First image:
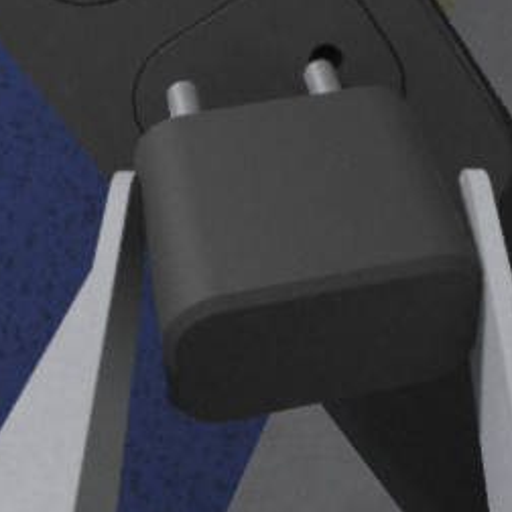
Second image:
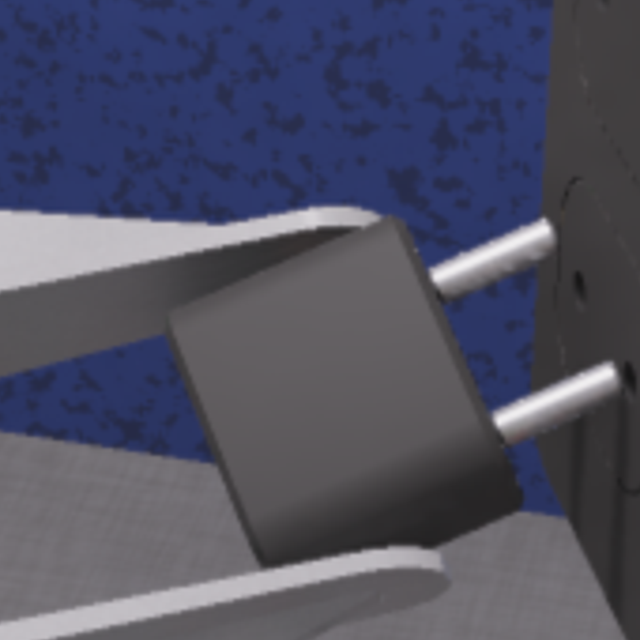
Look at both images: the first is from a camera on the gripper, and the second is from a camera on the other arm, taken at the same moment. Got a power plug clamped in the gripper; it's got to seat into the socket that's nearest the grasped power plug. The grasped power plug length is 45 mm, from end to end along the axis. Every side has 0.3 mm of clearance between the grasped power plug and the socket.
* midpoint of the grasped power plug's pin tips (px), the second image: (586, 306)
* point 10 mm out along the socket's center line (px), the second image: (520, 346)
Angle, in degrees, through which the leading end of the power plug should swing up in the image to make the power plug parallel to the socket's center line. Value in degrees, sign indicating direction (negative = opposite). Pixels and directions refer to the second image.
-17
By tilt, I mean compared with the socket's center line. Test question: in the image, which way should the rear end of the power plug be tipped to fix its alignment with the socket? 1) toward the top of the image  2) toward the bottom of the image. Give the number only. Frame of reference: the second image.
1
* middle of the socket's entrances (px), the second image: (604, 336)
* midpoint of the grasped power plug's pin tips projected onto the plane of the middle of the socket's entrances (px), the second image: (605, 304)
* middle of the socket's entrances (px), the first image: (269, 96)
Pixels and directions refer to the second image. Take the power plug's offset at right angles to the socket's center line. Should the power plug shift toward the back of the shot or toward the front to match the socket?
Toward the back
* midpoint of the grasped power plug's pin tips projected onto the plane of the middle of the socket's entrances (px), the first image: (251, 74)
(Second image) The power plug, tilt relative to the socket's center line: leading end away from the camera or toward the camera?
toward
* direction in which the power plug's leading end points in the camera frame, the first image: [-0.22, -0.55, 0.80]
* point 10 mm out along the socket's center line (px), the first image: (271, 124)
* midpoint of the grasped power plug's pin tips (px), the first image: (251, 80)
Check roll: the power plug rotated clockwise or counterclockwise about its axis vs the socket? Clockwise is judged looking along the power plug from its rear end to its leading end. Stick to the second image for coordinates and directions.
clockwise
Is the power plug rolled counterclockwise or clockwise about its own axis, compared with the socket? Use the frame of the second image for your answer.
clockwise
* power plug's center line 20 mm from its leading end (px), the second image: (425, 377)
